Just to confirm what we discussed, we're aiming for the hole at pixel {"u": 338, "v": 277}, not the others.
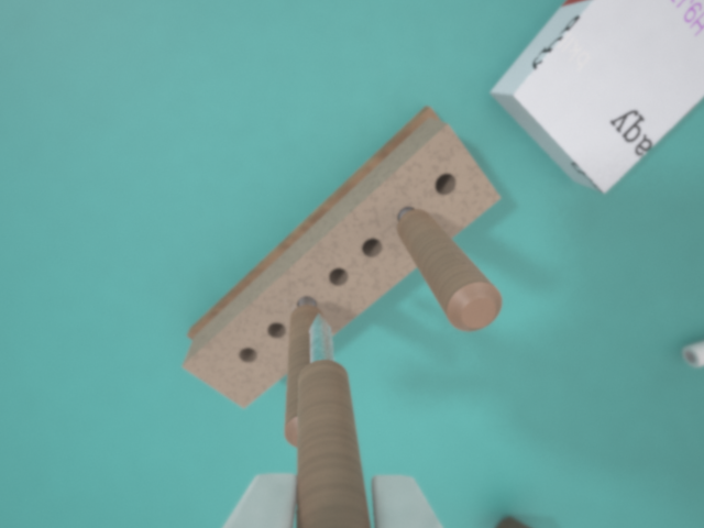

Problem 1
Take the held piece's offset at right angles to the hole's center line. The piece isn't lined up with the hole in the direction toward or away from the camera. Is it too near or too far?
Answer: Too near

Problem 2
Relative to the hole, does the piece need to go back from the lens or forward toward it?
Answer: Back from the lens, 2.1 mm.

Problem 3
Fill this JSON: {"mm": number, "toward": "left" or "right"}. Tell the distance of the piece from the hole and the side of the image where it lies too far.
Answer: {"mm": 6.7, "toward": "left"}

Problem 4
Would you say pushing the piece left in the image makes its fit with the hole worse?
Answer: Yes

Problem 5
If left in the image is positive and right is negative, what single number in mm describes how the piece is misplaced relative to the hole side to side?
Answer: +6.7 mm
